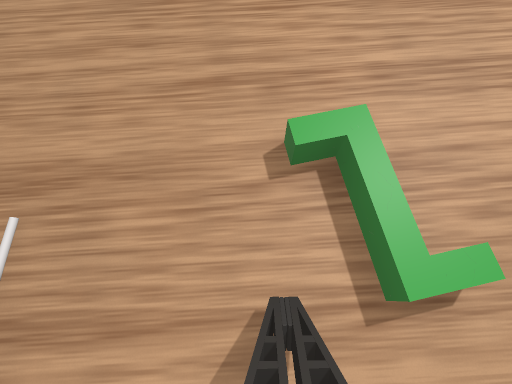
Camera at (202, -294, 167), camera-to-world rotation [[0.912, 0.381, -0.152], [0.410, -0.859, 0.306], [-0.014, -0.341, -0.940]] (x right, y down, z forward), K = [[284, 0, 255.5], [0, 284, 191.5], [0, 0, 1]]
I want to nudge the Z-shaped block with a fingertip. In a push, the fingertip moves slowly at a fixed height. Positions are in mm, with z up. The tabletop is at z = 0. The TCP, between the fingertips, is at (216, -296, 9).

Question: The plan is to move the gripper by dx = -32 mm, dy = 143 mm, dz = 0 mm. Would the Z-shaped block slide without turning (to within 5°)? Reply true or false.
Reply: false

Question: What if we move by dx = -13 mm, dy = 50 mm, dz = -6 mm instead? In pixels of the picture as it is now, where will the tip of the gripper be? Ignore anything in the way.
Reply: (293, 216)
